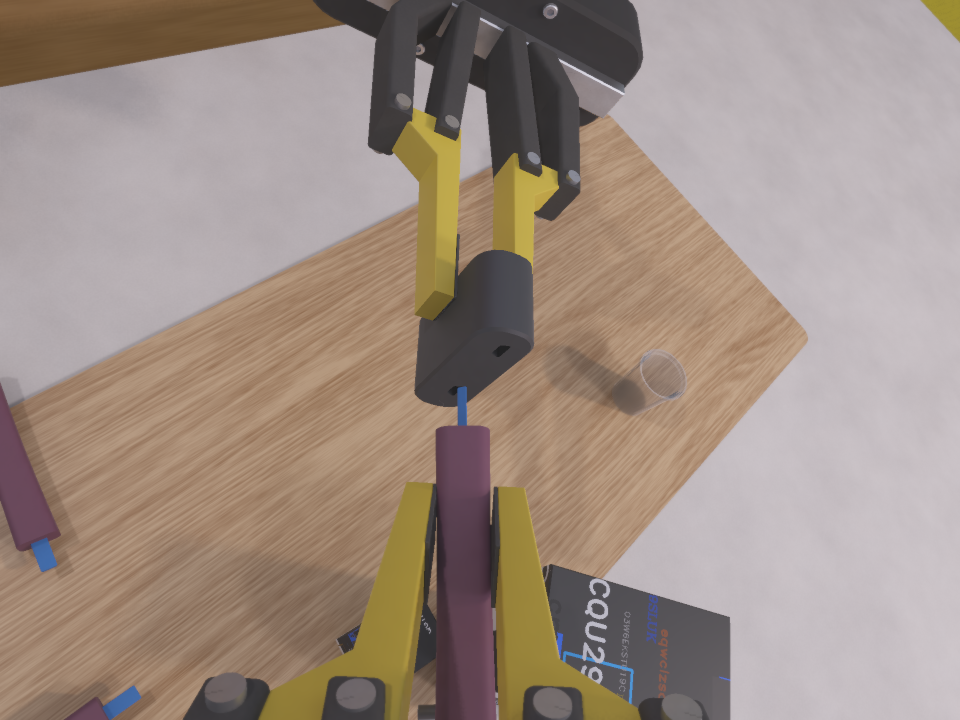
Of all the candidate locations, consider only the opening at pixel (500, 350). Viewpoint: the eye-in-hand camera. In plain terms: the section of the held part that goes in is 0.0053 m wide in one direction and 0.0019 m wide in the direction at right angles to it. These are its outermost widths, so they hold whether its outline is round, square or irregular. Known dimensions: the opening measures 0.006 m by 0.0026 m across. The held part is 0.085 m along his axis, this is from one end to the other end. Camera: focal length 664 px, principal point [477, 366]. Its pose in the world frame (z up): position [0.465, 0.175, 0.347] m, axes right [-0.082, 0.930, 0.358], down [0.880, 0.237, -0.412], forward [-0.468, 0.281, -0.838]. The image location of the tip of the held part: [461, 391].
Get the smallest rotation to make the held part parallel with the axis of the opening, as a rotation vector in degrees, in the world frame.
[0, 0, -2]
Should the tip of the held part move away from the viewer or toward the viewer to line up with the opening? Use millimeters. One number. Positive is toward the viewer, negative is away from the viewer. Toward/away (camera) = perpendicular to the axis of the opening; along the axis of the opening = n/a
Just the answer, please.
-7
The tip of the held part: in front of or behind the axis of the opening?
in front
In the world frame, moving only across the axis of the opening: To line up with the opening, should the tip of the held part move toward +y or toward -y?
+y
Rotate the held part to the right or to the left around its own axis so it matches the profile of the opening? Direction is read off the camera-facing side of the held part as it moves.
right
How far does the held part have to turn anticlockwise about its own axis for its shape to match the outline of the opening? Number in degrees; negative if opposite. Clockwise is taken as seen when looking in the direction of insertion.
-27
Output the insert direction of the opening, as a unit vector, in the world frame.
[-1.00, -0.05, -0.04]
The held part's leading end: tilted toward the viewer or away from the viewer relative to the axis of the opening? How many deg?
0°
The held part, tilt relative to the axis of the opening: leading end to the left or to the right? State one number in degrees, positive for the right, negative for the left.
-2
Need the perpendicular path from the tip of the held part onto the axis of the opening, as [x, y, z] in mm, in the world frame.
[-0.4, 10.3, -3.1]
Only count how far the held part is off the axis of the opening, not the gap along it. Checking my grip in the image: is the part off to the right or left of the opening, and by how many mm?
Left, 9 mm
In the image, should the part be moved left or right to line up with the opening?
Right
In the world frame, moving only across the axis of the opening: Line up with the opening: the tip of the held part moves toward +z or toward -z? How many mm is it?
-z, 3 mm
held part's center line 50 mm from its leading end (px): [464, 635]
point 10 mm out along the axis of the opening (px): [500, 388]
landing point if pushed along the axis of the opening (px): [464, 335]
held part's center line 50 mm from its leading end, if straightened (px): [452, 635]
